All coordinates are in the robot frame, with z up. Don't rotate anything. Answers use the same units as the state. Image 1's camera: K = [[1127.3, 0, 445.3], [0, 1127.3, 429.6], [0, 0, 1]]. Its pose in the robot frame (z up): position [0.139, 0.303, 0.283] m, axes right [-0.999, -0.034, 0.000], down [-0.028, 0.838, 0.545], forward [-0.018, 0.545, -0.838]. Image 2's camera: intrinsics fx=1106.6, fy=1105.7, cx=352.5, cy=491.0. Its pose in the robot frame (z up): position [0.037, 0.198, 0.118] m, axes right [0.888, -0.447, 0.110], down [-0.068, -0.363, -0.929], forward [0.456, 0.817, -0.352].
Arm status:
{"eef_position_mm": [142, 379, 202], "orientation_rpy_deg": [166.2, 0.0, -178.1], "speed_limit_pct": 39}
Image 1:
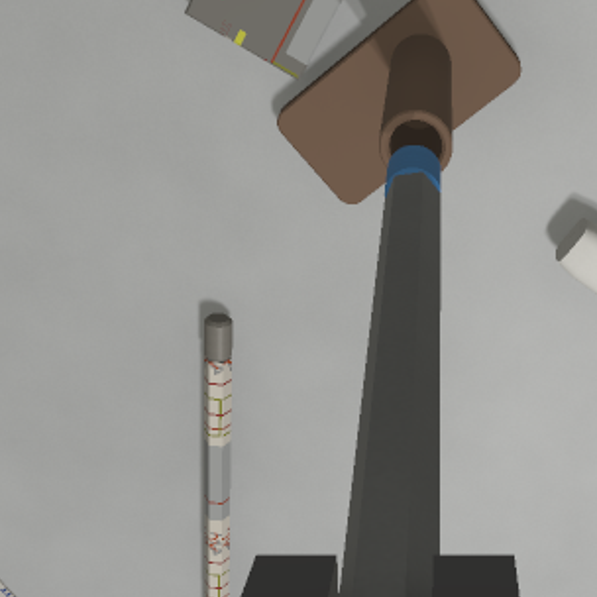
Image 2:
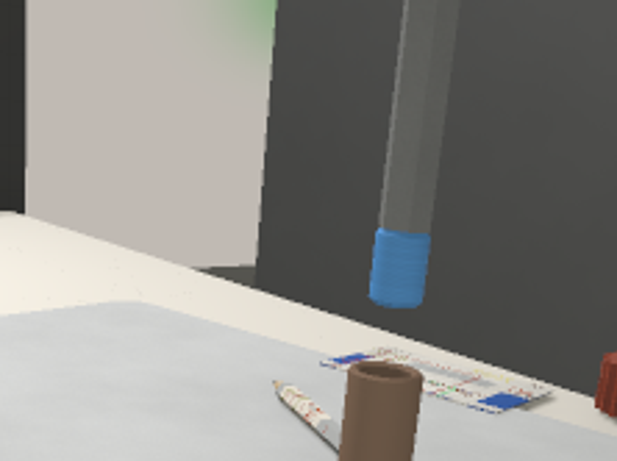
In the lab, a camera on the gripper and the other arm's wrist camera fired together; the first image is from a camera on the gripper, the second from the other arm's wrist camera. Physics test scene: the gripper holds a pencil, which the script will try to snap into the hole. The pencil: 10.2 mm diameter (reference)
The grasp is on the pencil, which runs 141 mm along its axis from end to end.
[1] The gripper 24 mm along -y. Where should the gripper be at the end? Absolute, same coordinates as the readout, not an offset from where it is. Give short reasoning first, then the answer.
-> Now at [142, 379, 202]
Move by [0, -24, 0]
x: 142 + 0 = 142
y: 379 - 24 = 355
z: 202 + 0 = 202
Final answer: [142, 355, 202]
